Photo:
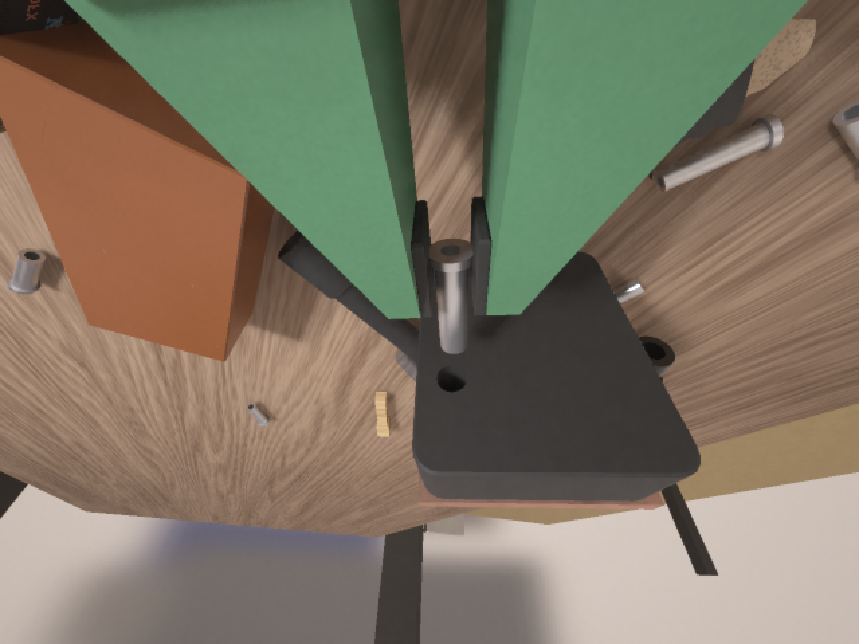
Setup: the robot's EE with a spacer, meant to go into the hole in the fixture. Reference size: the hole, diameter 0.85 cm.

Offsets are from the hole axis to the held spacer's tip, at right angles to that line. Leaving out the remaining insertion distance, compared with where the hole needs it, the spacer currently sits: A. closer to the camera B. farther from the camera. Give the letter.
B

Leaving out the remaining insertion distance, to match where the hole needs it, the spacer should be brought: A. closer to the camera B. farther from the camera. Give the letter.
A

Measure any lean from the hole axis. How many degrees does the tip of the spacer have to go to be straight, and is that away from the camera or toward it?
6°, away from the camera

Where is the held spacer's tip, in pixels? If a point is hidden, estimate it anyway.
[454, 343]

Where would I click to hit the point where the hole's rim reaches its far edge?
[451, 365]

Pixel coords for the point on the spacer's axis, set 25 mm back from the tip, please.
[451, 262]

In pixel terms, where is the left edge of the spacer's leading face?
[440, 343]

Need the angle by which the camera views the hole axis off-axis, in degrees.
31°

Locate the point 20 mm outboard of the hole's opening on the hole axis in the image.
[449, 333]

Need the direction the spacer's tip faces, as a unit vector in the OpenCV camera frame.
[0.08, 0.73, 0.68]

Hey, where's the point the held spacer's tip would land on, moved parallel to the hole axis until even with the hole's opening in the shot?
[454, 363]

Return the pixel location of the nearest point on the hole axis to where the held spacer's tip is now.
[450, 358]

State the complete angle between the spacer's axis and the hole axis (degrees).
6°
